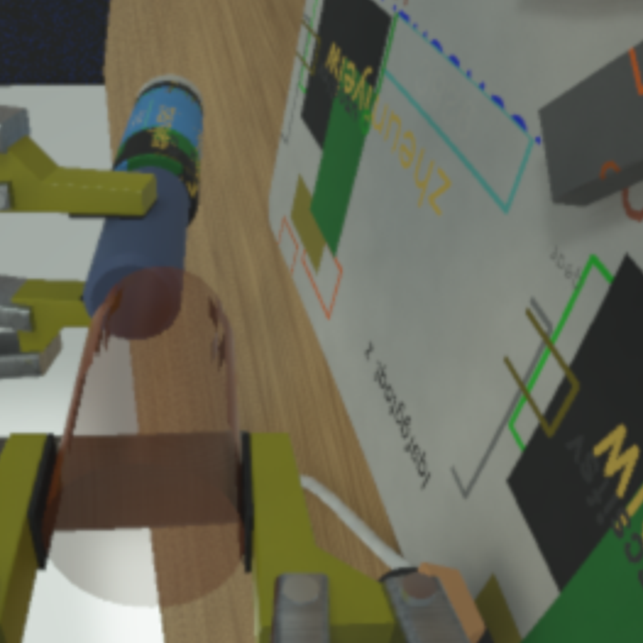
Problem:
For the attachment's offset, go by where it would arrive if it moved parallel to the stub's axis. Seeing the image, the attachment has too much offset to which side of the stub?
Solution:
The right
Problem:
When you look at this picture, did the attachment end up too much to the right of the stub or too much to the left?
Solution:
right
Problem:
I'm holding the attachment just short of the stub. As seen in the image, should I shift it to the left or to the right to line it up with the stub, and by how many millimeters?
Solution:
To the left, 7.4 mm
